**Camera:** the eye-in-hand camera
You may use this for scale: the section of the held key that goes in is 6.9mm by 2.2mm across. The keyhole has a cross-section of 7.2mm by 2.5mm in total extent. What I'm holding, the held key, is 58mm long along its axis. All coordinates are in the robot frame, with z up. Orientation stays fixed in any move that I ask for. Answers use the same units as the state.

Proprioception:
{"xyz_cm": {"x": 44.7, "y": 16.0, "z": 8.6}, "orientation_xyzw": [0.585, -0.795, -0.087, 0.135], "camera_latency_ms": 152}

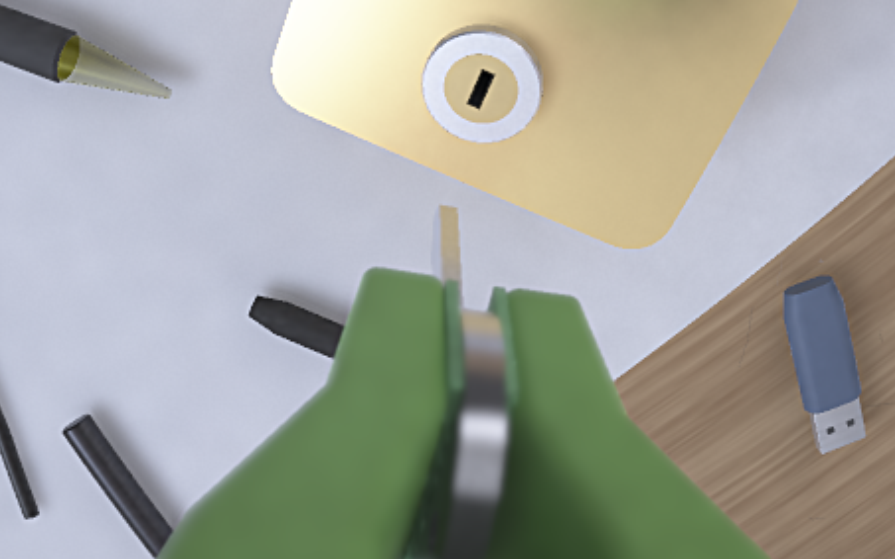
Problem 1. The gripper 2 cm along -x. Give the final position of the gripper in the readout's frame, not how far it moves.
{"x": 42.7, "y": 16.0, "z": 8.6}

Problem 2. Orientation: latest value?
[0.585, -0.795, -0.087, 0.135]
